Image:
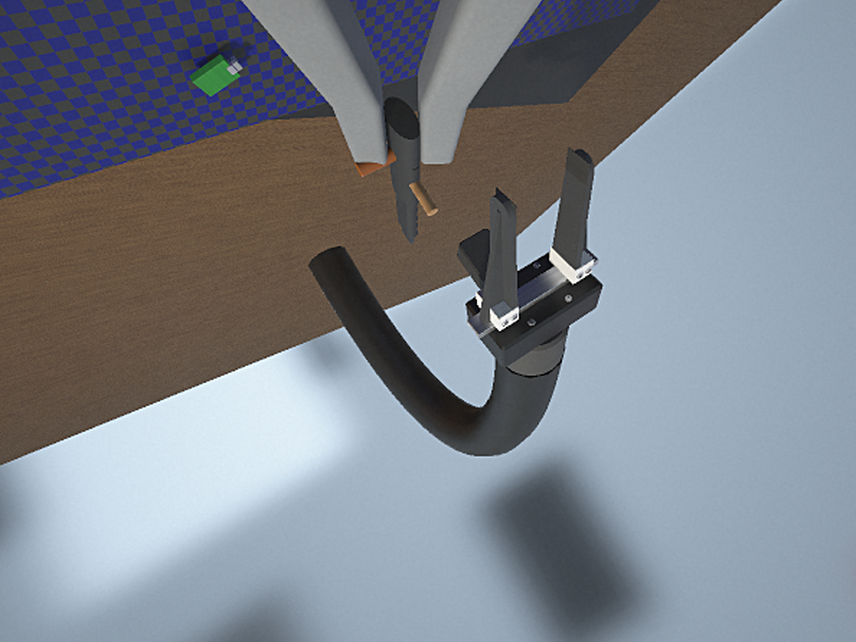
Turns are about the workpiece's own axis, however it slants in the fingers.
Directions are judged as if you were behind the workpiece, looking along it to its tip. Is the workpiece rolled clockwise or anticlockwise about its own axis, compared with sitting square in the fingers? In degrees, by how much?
Anticlockwise, 26.8°
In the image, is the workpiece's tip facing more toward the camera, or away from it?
Away
